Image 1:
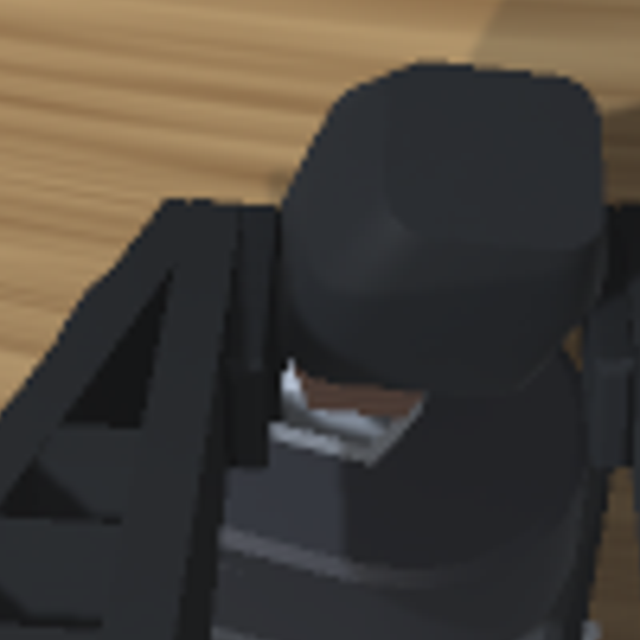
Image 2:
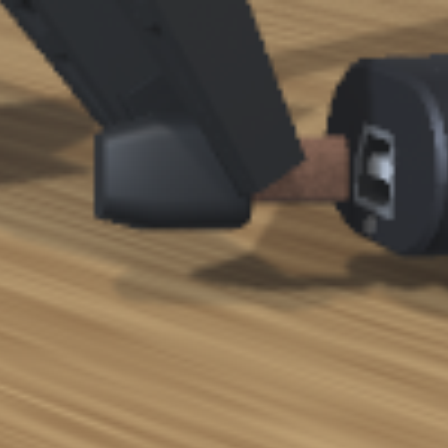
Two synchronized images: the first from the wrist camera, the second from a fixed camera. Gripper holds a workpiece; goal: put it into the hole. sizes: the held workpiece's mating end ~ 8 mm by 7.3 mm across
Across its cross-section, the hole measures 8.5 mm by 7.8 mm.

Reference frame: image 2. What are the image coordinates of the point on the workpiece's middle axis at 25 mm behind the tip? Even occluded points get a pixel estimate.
x=136, y=173
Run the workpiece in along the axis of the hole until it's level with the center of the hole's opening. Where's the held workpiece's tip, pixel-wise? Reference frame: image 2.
x=371, y=168
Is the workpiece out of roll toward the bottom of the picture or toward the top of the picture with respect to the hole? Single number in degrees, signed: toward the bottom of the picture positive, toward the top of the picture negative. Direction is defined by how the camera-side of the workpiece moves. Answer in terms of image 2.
-16
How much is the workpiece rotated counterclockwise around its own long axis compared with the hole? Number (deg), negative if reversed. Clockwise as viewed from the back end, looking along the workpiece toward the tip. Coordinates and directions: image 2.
+16
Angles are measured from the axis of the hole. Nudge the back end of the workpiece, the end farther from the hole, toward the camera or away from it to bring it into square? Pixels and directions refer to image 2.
Toward the camera
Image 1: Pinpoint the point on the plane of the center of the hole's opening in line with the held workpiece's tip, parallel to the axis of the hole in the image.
x=358, y=384
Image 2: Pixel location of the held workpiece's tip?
x=342, y=170
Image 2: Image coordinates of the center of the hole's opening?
x=375, y=169
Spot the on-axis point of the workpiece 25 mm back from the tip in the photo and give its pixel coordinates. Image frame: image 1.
x=471, y=191
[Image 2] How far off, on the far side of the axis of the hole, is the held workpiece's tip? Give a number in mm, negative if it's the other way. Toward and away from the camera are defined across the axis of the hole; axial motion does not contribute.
+1
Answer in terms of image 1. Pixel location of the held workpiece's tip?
x=357, y=359
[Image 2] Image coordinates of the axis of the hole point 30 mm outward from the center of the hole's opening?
x=144, y=183
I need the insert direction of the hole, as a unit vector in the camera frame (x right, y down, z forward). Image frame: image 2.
[0.96, -0.12, 0.27]
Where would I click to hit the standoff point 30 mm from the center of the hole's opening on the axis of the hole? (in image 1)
x=320, y=145
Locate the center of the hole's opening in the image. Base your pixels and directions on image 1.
x=337, y=379
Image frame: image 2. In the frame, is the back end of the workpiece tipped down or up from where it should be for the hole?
up
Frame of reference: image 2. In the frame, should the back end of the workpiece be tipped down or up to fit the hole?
down
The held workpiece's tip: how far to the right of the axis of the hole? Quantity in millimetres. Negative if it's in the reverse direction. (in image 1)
+1
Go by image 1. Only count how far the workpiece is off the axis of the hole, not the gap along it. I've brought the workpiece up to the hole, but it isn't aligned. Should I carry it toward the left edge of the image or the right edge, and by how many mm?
The left edge, 1 mm
